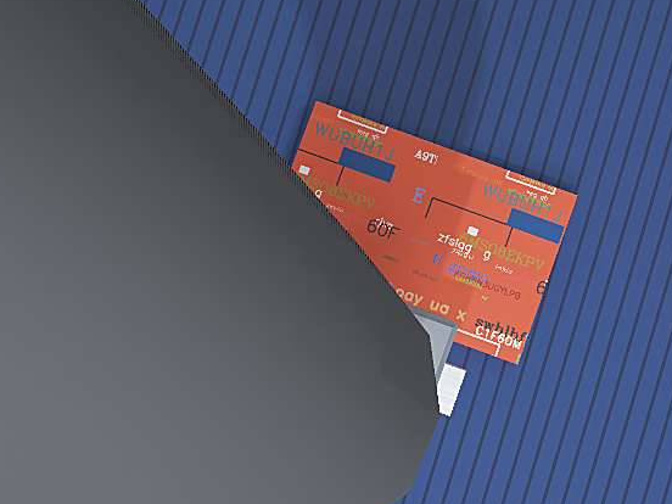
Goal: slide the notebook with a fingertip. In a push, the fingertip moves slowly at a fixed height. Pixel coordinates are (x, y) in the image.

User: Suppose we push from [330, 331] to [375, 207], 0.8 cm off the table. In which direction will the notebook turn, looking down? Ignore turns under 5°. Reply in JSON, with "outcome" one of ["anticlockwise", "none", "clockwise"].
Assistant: {"outcome": "clockwise"}

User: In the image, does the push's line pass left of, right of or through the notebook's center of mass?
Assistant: Left of it

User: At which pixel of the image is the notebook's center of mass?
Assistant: [415, 232]

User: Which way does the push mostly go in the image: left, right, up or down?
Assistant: up
